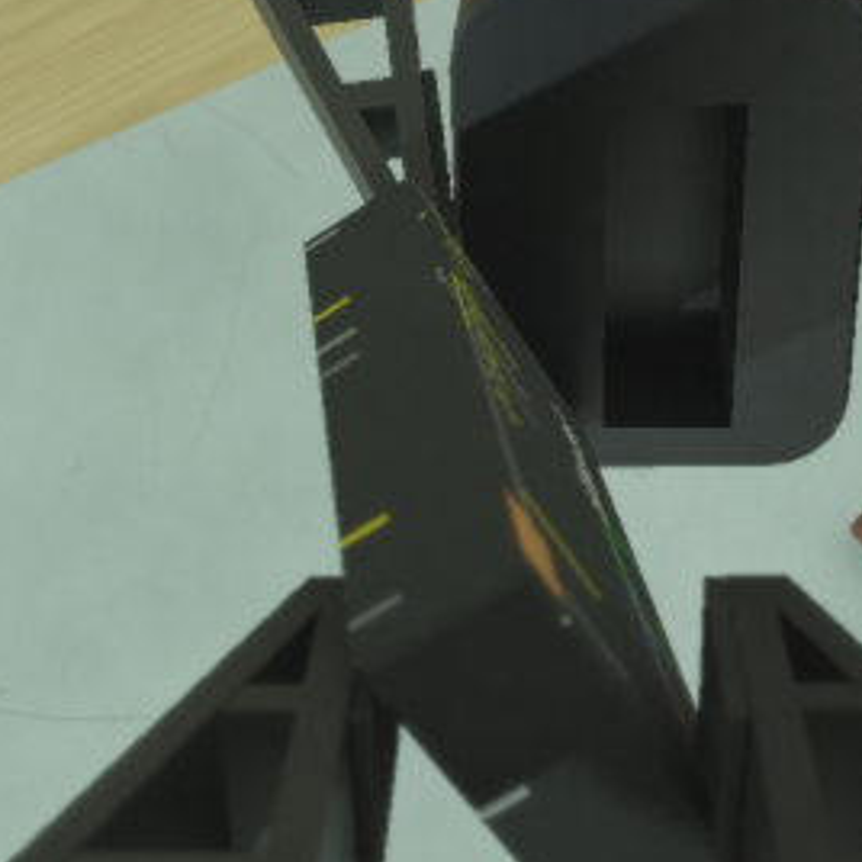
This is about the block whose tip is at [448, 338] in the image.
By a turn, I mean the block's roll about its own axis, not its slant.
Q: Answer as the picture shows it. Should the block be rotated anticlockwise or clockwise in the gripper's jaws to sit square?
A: clockwise

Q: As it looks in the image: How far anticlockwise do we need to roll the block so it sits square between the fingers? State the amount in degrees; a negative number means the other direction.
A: -30

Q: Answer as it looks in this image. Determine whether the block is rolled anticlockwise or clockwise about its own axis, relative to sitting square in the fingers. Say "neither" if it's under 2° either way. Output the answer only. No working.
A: anticlockwise
